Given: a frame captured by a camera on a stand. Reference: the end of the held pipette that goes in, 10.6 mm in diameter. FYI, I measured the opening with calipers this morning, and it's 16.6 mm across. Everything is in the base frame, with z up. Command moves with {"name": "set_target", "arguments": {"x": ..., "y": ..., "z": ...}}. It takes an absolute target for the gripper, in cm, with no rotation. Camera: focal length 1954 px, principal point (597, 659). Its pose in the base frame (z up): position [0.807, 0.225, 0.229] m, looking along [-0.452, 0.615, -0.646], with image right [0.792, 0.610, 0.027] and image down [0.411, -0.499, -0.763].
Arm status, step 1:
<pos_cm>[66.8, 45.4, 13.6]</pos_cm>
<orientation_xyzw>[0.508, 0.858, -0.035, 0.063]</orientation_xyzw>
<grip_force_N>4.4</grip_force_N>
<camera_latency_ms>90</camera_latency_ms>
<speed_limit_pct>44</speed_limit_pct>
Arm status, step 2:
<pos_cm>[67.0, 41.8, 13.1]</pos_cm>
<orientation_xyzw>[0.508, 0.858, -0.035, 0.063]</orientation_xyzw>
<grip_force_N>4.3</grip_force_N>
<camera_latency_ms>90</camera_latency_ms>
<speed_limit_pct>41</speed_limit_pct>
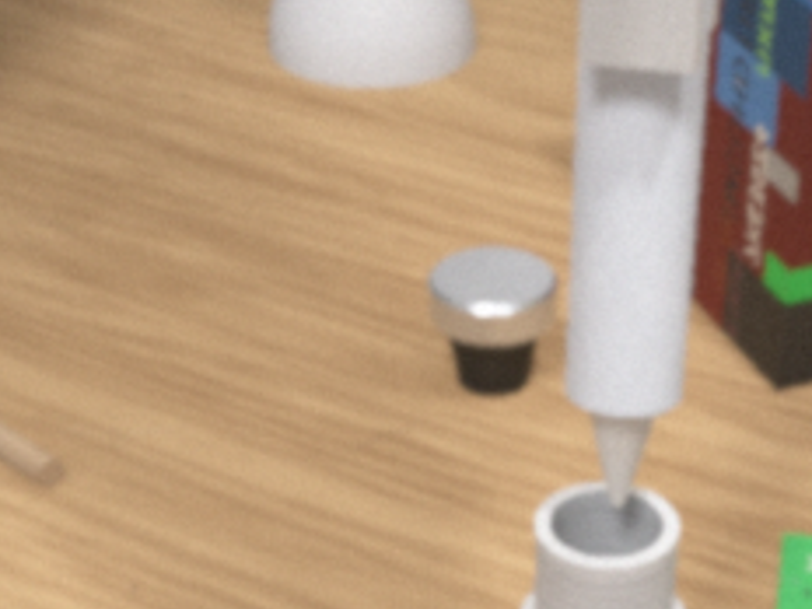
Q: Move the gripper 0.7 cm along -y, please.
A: {"name": "set_target", "arguments": {"x": 67.0, "y": 41.1, "z": 13.1}}
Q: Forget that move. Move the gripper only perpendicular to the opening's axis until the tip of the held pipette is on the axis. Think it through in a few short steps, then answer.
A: Now at [67.0, 41.8, 13.1]
Move by [0.0, -0.2, 0.0]
x: 67.0 + 0.0 = 67.0
y: 41.8 - 0.2 = 41.6
z: 13.1 + 0.0 = 13.1
Answer: {"name": "set_target", "arguments": {"x": 67.0, "y": 41.6, "z": 13.1}}
